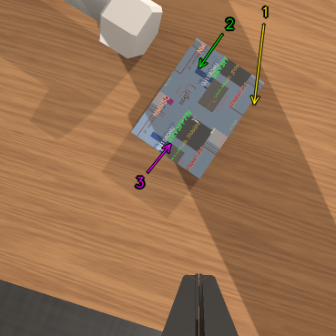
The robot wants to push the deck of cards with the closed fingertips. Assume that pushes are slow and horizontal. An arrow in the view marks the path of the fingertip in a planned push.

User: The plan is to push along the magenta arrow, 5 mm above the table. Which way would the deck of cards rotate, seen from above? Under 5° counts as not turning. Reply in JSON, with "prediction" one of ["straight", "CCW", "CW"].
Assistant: {"prediction": "straight"}

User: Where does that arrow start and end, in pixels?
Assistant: From (147, 172) to (170, 144)
